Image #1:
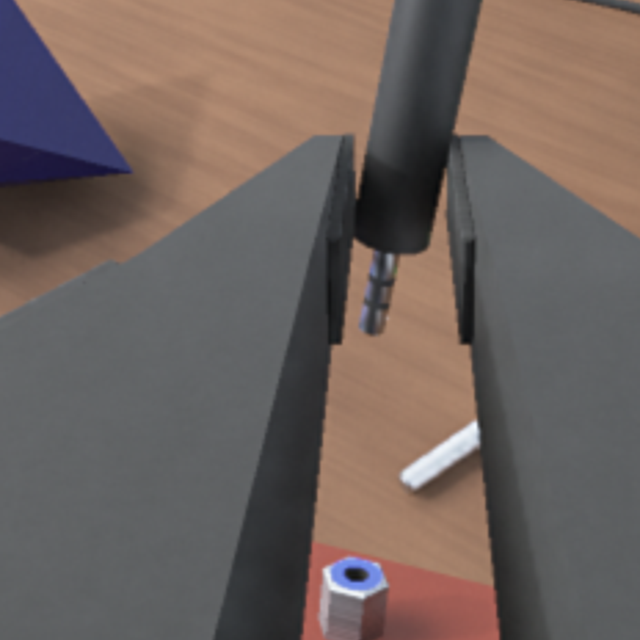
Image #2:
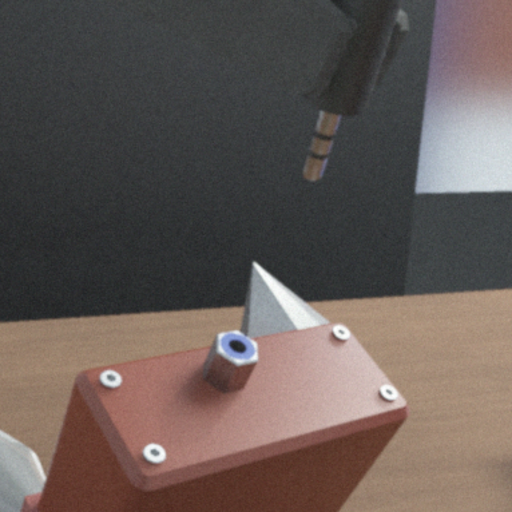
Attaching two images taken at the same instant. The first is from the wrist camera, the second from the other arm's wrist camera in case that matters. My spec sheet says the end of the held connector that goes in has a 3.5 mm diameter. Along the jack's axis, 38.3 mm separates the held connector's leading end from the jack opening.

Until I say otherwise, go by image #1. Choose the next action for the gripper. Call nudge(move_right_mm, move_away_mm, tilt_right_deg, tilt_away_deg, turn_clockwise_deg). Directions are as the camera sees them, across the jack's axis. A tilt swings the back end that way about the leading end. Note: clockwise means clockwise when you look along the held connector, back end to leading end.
nudge(1.5, 2.1, -5, 5, 0)
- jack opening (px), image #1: (356, 574)
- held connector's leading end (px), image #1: (370, 331)
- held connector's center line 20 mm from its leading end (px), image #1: (398, 194)
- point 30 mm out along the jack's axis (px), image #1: (376, 382)
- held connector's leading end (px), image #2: (310, 176)
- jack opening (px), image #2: (237, 346)
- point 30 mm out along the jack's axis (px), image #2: (295, 225)
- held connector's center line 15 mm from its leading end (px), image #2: (336, 92)
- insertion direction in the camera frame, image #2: [-0.30, 0.66, 0.69]
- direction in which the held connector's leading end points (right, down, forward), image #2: [-0.17, 0.69, 0.71]
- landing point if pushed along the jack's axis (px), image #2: (235, 337)
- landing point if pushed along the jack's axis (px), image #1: (345, 582)
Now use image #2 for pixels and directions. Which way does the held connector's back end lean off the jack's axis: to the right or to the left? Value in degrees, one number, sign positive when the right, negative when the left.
-7.1
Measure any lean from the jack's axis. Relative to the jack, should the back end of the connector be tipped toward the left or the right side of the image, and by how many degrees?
Toward the right side, 7.1 degrees
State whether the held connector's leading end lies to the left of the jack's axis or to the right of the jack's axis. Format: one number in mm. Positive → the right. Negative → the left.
-1.2
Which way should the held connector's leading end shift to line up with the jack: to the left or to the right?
right
